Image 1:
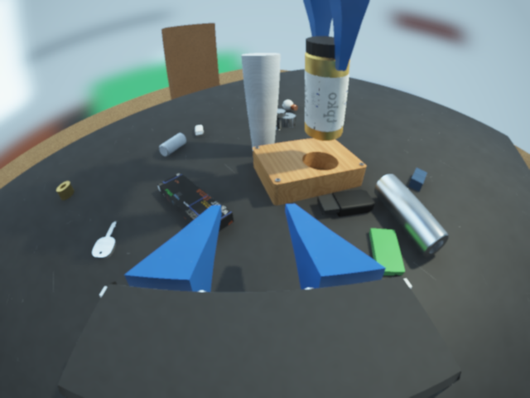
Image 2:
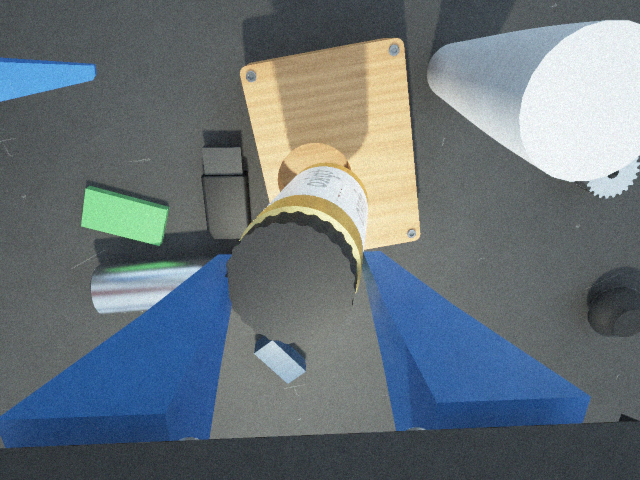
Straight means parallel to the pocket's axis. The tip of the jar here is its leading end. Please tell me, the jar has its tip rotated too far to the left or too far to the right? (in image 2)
Too far to the right.

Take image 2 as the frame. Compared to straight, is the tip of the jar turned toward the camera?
No

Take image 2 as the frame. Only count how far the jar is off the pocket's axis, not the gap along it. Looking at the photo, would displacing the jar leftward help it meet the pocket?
Yes

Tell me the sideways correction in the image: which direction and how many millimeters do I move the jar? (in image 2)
Left, 4.4 mm

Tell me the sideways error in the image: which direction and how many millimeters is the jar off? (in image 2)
Right, 4.4 mm

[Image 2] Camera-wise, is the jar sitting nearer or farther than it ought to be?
farther

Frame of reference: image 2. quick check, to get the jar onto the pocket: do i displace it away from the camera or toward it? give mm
toward the camera, 2.1 mm
